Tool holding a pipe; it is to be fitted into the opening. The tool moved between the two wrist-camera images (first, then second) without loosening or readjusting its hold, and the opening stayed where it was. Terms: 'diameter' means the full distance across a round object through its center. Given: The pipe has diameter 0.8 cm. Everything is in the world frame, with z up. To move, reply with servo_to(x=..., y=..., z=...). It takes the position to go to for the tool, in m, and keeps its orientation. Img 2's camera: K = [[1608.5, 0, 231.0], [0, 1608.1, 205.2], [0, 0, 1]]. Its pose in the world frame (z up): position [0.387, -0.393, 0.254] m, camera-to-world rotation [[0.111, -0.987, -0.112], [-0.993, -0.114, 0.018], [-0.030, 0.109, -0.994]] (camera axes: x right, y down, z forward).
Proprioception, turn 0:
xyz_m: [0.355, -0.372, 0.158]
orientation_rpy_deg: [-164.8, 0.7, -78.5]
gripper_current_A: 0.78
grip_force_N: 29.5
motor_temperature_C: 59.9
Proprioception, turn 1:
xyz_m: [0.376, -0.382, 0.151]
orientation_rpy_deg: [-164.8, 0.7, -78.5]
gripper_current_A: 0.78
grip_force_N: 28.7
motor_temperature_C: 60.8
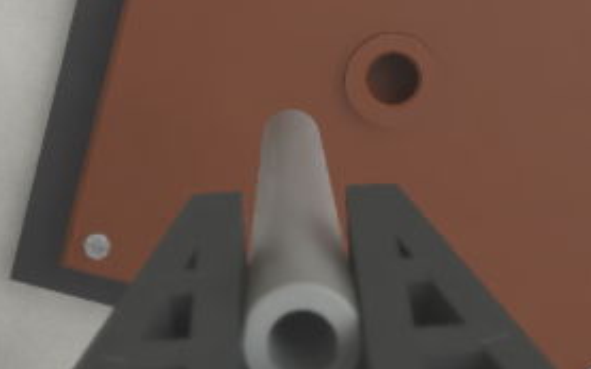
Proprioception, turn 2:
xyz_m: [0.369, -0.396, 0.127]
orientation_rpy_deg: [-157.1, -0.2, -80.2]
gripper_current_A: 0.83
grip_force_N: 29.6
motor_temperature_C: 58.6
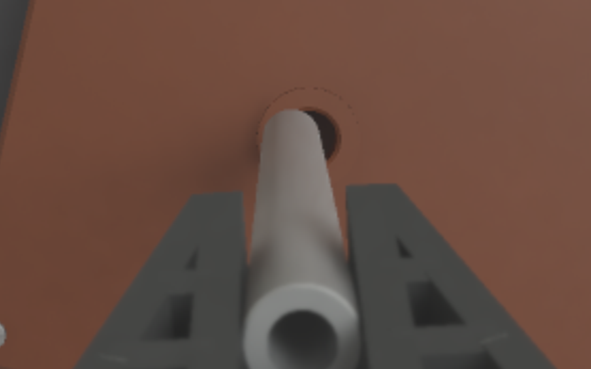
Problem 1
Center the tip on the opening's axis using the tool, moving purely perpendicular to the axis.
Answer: servo_to(x=0.368, y=-0.399, z=0.127)
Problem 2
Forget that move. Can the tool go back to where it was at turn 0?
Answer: servo_to(x=0.355, y=-0.372, z=0.158)
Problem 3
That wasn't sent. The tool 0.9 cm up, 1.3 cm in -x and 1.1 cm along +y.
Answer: servo_to(x=0.356, y=-0.385, z=0.136)
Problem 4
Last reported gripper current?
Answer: 0.83 A
